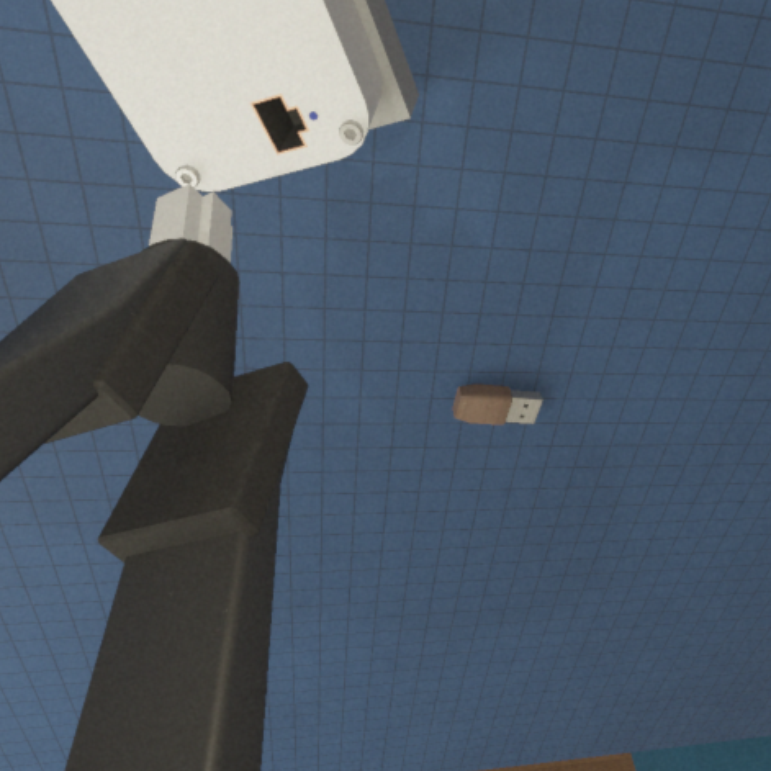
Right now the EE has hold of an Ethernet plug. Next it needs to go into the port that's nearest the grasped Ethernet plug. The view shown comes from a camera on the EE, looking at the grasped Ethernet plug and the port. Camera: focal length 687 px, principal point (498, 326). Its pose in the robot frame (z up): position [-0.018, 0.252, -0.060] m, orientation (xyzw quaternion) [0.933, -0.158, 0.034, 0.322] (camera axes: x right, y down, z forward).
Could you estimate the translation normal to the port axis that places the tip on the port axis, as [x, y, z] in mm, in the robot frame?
[4.2, -1.5, 0.8]
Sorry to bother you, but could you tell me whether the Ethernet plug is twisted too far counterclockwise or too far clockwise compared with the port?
Counterclockwise
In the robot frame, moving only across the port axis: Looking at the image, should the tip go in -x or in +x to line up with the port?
+x
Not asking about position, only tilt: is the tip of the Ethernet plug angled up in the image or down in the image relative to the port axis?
Up
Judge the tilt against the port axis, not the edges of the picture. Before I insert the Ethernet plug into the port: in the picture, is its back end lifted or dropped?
Dropped
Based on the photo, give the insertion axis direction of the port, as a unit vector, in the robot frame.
[0.19, 0.00, -0.98]
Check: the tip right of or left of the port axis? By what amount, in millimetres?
4.6 mm left
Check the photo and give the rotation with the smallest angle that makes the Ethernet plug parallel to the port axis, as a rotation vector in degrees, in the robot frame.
[-14, -9, -3]
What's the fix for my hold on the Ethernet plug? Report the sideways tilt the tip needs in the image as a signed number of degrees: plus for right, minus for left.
12°
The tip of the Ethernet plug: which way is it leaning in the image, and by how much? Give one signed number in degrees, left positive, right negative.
12°
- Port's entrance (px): (279, 125)
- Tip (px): (196, 212)
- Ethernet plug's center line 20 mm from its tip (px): (186, 294)
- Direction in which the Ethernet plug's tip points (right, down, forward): [-0.19, -0.76, 0.62]
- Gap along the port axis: 38.3 mm
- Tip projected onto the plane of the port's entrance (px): (258, 124)
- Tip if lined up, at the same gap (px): (221, 214)
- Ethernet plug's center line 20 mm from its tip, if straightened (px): (150, 278)
